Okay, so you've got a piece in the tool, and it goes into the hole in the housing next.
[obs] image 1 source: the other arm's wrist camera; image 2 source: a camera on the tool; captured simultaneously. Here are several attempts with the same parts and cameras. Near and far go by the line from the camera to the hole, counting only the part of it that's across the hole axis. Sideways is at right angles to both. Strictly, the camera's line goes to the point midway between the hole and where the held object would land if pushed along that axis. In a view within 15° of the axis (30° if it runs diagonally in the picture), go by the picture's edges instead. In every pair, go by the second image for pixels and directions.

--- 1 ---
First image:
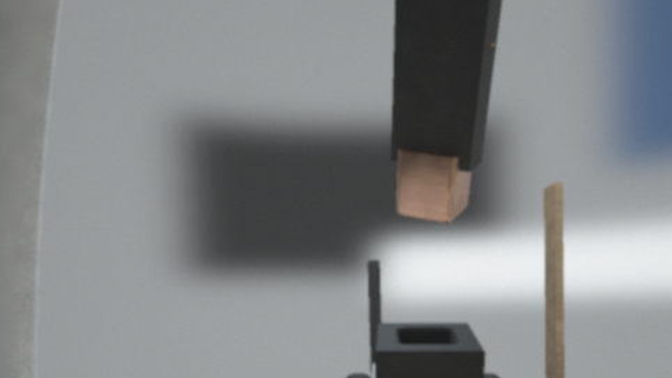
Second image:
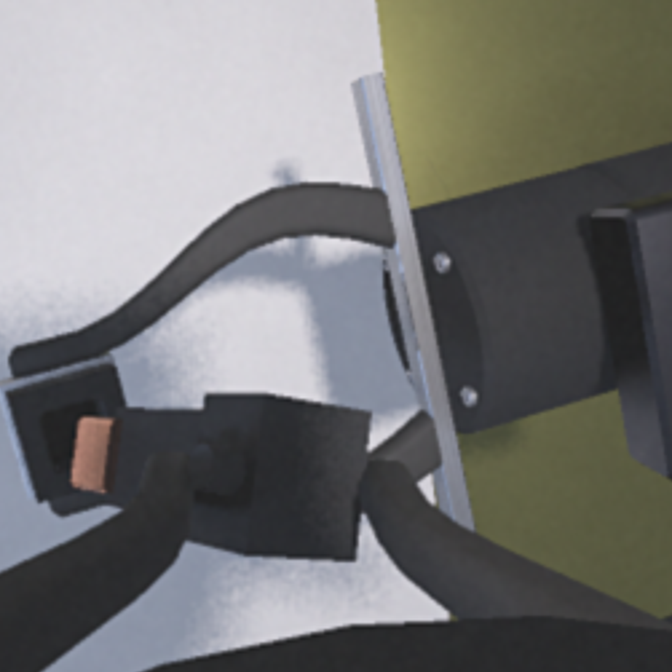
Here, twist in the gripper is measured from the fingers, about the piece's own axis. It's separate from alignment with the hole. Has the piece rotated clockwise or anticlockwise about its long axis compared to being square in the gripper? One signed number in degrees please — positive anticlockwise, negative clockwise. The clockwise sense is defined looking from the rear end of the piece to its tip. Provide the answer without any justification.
-6
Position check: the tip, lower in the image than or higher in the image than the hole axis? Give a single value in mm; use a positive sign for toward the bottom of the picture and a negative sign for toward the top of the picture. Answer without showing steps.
-1
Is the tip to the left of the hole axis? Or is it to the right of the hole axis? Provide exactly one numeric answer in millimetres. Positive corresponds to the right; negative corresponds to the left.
+1
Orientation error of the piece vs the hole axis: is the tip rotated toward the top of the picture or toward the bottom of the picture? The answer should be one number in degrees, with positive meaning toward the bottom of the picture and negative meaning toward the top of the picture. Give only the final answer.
+6
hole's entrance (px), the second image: (77, 435)
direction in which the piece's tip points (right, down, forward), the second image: [-0.56, 0.02, 0.83]

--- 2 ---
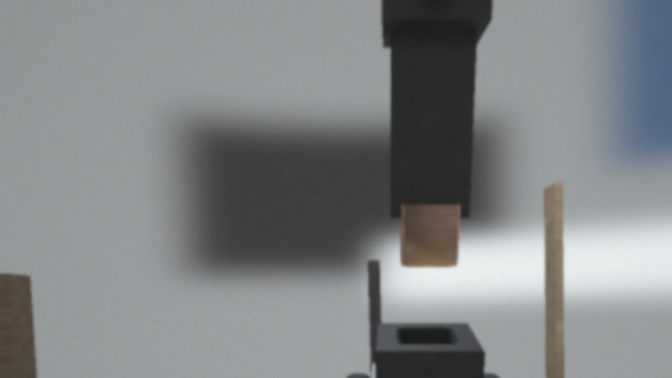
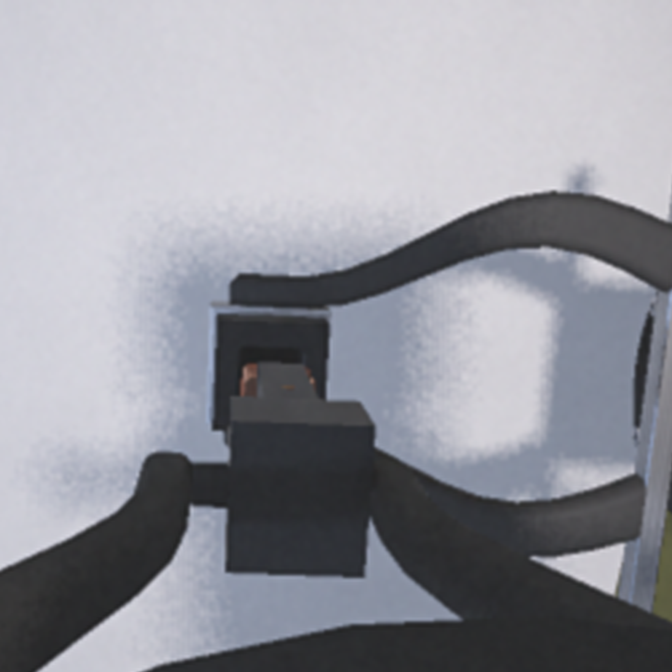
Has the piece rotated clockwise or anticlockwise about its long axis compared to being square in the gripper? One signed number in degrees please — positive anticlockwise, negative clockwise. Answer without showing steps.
0
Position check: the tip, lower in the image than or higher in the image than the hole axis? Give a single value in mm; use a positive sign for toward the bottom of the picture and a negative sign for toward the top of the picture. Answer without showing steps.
0
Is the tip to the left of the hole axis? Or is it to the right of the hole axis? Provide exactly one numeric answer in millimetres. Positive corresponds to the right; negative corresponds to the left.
0
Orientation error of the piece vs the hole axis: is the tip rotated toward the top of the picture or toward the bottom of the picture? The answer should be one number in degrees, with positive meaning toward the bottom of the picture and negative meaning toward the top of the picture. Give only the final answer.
0
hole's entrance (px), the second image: (270, 378)
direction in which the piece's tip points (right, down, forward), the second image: [0.00, -0.20, 0.98]

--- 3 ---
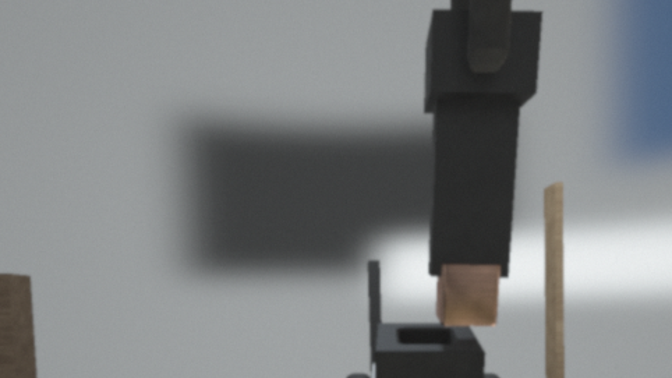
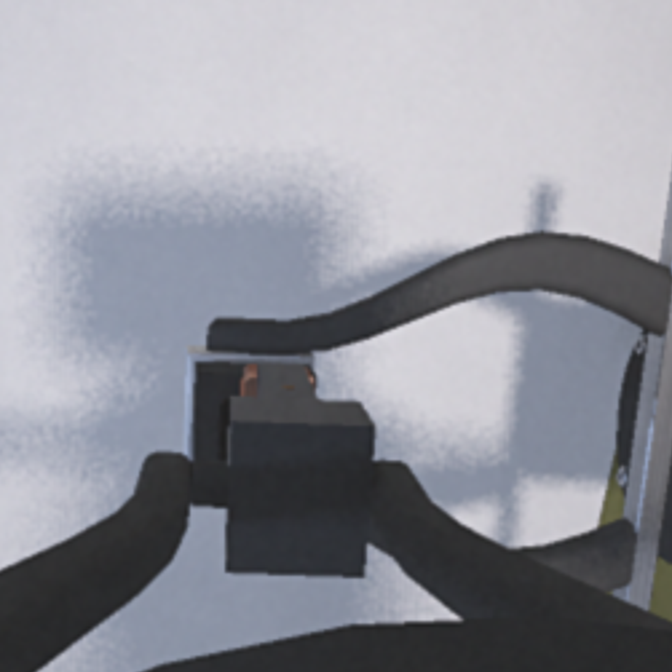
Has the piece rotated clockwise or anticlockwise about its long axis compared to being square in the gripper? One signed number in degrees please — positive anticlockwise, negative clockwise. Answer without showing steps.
0
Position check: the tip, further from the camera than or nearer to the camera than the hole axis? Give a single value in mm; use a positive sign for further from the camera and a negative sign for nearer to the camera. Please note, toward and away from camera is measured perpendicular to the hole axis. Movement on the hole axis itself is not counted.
-7
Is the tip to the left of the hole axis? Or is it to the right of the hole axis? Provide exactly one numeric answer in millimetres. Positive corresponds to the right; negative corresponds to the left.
+7
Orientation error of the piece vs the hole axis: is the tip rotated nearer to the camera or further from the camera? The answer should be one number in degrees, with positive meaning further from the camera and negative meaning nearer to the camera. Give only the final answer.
+2
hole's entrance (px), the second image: (254, 433)
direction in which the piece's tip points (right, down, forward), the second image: [0.00, -0.20, 0.98]

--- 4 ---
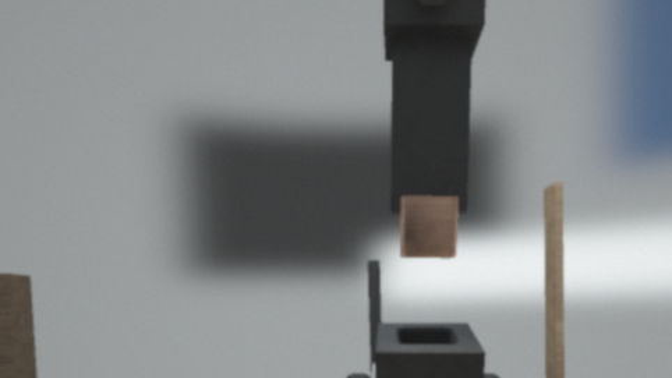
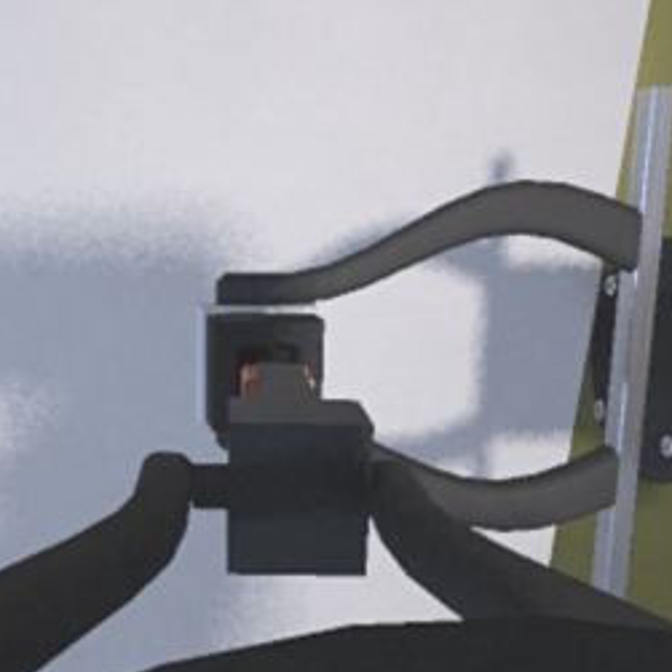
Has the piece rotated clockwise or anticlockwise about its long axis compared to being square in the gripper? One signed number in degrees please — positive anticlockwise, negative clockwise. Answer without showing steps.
+1
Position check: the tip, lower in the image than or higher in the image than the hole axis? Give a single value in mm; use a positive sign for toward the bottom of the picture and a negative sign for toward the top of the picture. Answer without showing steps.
0
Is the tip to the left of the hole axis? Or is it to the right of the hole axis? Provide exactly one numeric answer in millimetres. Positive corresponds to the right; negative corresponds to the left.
-2
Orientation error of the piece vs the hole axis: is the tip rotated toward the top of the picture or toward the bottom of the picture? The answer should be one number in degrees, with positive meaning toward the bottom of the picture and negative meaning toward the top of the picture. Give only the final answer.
0
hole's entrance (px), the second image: (268, 376)
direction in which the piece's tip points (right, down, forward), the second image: [0.00, -0.20, 0.98]

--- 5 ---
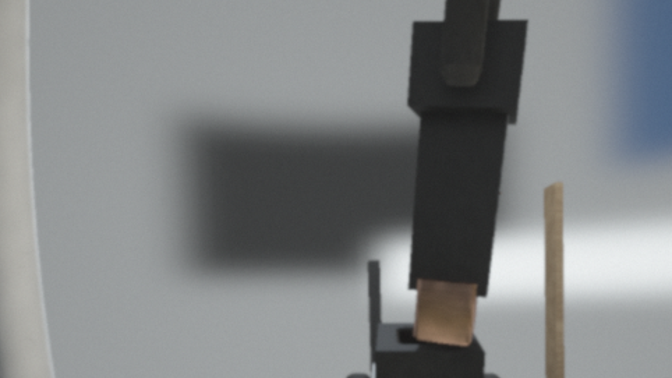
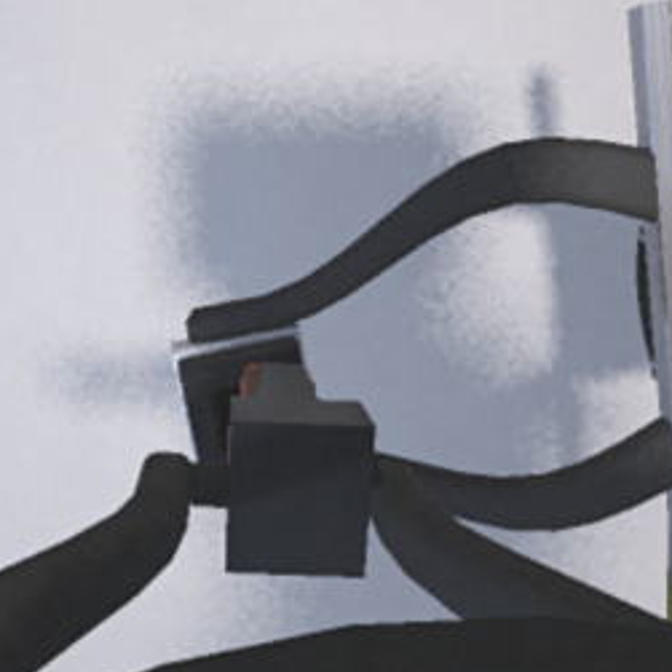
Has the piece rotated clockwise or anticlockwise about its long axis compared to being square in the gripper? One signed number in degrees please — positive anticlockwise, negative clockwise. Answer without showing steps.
0
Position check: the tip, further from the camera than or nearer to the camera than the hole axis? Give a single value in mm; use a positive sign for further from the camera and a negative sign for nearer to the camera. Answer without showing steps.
-4
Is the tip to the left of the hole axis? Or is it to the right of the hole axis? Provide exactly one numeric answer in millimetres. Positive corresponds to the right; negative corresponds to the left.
+6
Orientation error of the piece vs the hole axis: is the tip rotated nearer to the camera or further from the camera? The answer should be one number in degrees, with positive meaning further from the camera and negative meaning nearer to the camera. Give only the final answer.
+4
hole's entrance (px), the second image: (250, 418)
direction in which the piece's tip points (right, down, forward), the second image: [0.00, -0.20, 0.98]

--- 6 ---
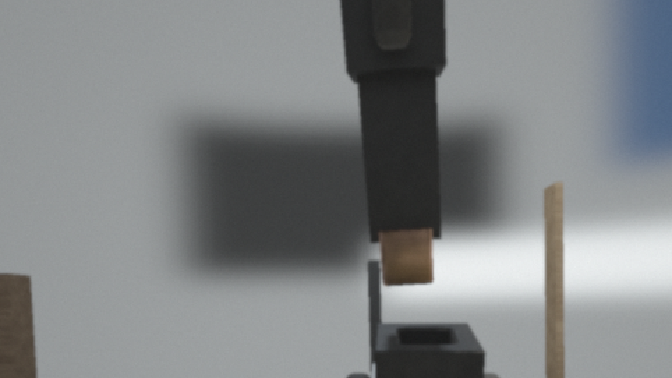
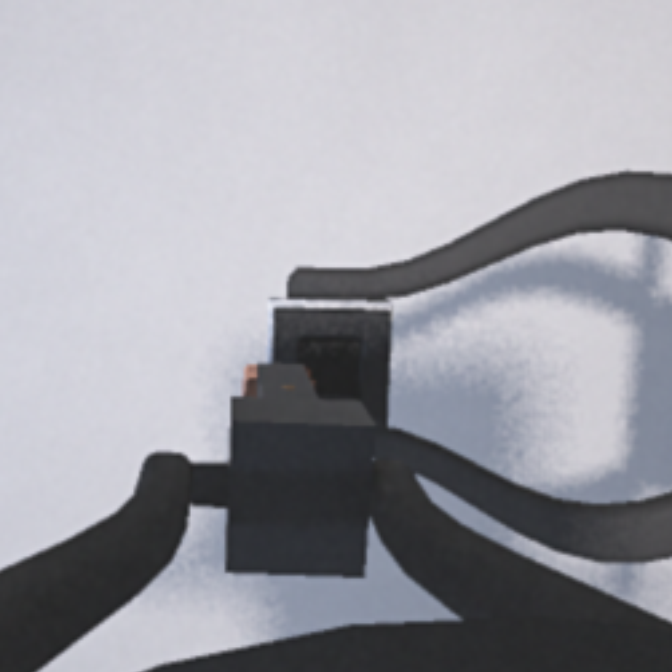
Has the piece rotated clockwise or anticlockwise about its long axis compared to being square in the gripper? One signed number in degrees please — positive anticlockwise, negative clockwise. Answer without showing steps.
0
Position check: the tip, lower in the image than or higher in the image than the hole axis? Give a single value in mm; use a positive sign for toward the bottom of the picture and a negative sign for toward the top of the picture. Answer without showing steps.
+4
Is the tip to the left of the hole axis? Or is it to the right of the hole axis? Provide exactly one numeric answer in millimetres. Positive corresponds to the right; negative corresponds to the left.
-12
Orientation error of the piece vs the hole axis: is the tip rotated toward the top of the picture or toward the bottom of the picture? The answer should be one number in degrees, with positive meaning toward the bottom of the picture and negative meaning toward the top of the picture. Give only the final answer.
-4
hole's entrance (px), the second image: (330, 369)
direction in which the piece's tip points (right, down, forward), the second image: [0.00, -0.20, 0.98]
